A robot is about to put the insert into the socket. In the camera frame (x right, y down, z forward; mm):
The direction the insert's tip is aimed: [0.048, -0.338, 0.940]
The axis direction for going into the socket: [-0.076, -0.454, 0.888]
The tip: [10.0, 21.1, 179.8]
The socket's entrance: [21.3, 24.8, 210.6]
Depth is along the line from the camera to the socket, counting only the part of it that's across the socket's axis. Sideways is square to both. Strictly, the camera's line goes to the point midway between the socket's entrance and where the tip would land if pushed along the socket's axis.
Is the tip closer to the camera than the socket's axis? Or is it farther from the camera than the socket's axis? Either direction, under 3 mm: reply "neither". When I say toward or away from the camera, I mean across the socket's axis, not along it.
Closer
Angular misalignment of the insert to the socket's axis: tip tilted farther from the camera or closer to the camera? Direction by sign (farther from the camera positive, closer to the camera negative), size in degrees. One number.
9
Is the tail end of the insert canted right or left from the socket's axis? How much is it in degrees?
Left, 5°
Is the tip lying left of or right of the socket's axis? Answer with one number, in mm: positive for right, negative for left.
-8.5
